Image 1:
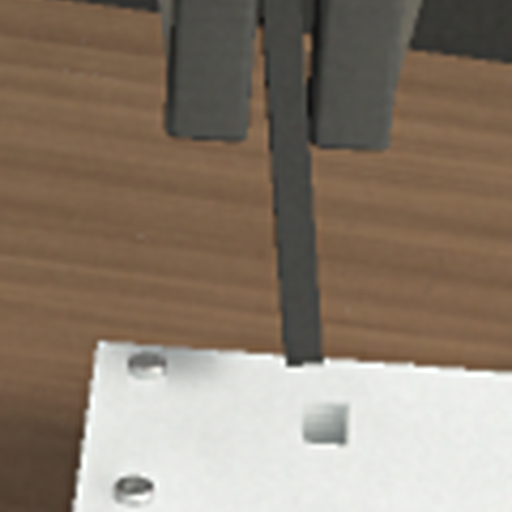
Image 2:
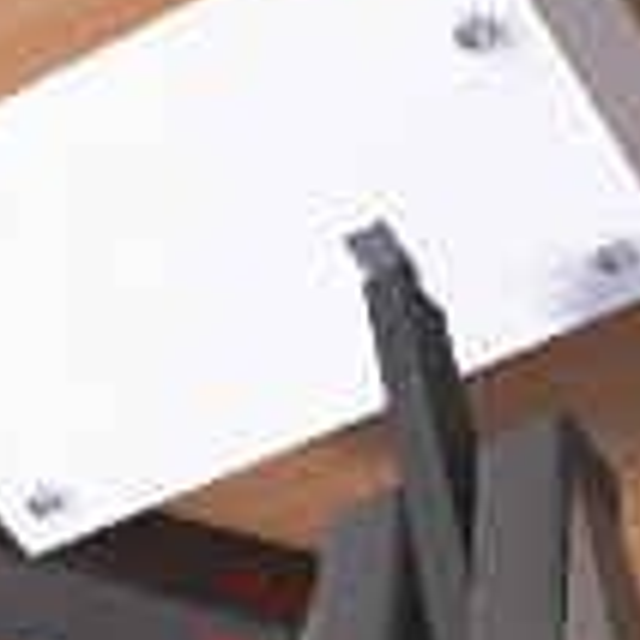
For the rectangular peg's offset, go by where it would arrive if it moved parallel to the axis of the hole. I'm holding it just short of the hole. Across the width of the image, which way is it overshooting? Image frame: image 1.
To the left.

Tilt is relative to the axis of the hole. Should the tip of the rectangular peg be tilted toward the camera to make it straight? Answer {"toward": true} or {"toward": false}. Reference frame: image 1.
{"toward": false}

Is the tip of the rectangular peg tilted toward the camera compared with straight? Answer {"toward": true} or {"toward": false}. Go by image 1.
{"toward": true}

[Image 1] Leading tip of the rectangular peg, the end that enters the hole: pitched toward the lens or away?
Toward the lens

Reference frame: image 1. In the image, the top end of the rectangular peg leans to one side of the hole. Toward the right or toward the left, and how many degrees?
Toward the left, 9°

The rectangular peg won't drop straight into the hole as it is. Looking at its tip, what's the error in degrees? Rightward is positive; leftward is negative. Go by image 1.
+9°

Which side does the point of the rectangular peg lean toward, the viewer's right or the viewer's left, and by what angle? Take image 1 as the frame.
The viewer's right, 9°
